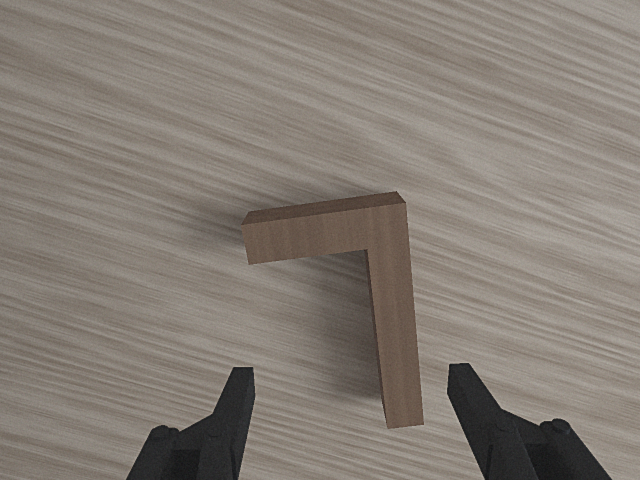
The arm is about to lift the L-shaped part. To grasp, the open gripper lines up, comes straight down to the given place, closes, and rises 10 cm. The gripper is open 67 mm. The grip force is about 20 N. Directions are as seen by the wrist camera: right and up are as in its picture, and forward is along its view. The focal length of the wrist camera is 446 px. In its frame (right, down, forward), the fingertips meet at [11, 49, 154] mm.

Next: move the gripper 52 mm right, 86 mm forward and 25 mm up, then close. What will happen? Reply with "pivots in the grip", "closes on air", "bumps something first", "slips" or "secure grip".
bumps something first

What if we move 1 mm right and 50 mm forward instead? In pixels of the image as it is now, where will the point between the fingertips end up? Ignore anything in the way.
[346, 346]

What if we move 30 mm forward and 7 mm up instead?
[346, 340]

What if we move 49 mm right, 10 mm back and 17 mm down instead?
[504, 442]
